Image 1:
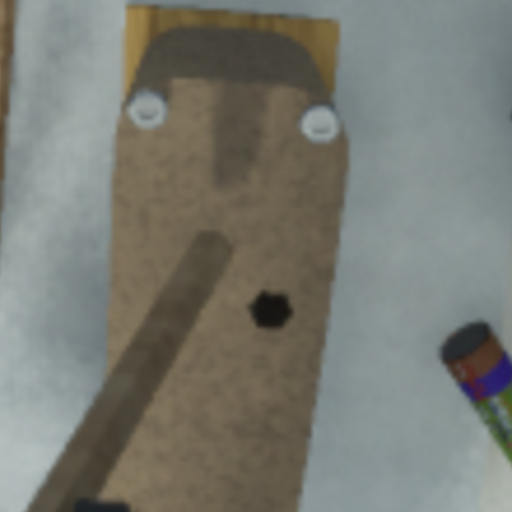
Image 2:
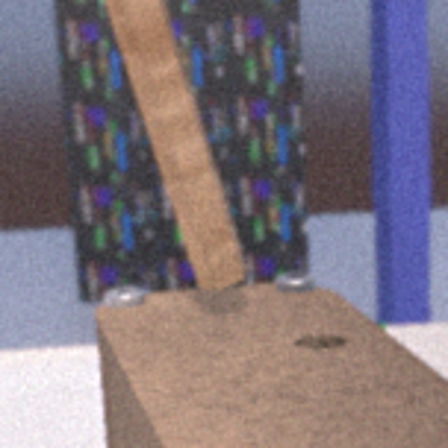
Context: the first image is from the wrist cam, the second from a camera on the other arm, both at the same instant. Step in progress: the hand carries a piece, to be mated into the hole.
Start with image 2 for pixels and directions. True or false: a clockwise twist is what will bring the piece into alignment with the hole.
True
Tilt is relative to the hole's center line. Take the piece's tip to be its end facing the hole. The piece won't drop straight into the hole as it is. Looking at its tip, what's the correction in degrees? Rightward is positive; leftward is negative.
-12.6°
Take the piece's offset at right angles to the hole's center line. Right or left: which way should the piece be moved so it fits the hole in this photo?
right
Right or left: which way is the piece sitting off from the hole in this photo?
left
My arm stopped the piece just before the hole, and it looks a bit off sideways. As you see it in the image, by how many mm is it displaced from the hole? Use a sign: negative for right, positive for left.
+14 mm
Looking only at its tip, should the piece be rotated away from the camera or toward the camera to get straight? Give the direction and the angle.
Toward the camera, 14.5°
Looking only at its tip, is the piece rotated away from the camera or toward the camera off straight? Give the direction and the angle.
Away from the camera, 14.5°
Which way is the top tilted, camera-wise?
Toward the camera.
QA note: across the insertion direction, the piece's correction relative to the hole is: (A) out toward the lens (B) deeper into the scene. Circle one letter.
A
